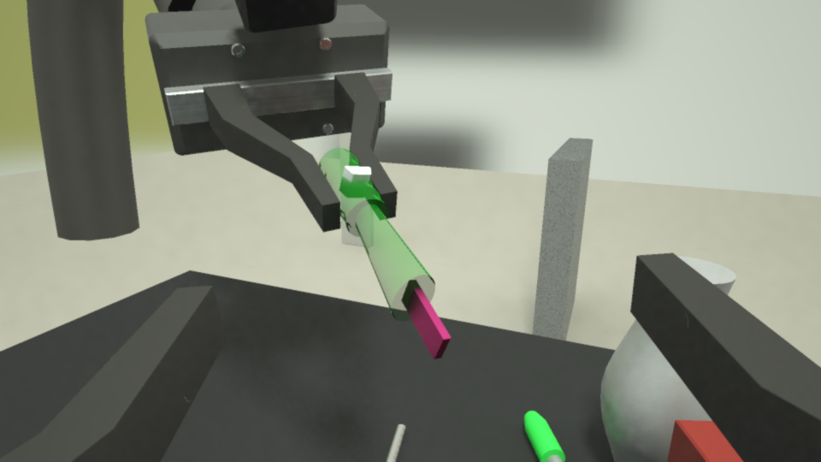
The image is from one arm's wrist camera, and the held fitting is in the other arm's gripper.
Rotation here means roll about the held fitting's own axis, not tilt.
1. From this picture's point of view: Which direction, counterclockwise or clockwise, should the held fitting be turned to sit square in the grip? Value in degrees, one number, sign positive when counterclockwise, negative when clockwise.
+12
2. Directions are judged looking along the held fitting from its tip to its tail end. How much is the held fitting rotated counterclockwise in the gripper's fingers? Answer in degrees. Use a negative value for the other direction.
-12
